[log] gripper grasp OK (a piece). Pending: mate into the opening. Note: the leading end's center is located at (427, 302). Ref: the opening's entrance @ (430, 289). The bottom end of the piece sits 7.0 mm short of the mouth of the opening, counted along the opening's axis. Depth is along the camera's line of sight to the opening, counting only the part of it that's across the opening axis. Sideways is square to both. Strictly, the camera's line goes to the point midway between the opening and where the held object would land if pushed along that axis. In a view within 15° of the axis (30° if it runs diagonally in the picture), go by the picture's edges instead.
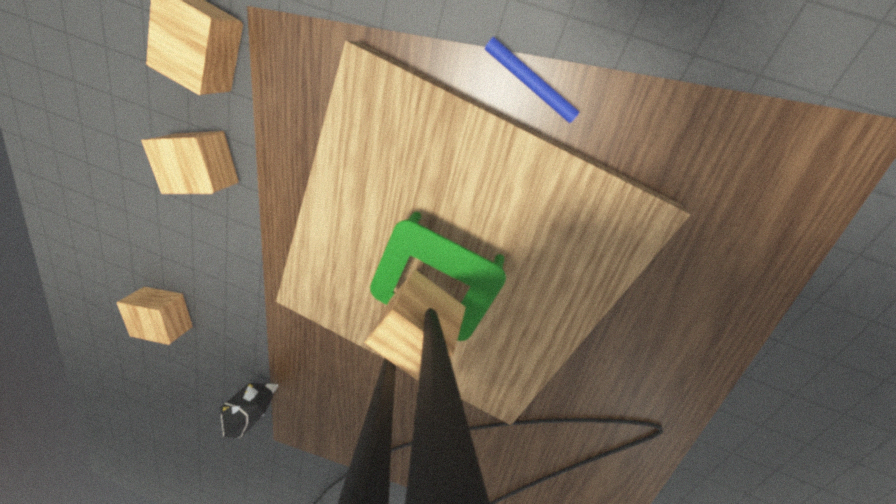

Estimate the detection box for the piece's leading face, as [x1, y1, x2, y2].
[393, 270, 463, 331]
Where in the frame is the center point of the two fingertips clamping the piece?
(410, 332)
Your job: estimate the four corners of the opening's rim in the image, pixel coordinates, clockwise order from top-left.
(409, 255), (470, 286), (449, 322), (392, 292)
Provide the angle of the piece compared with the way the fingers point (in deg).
12°
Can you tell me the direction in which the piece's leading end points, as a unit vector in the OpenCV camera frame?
[0.20, -0.41, 0.89]
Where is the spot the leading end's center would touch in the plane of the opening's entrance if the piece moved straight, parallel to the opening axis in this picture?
(431, 294)
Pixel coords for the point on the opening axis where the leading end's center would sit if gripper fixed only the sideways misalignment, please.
(426, 297)
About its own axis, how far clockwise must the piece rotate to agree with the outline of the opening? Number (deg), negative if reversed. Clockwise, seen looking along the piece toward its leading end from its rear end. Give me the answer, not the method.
-12
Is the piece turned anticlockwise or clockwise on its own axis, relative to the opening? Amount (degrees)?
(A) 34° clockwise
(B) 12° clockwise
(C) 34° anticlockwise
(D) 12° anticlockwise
B
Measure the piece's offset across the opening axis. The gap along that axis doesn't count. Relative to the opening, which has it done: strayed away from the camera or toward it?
away
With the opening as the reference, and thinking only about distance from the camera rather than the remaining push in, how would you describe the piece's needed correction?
Closer to the camera
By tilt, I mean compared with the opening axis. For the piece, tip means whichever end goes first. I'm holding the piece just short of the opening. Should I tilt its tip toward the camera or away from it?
Toward the camera.
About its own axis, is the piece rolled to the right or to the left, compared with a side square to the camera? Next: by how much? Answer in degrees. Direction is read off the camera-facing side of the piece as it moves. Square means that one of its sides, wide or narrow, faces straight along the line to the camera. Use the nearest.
right, 16°
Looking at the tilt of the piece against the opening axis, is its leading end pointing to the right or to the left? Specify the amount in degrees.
left, 2°
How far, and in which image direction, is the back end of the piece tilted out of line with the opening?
2° to the right
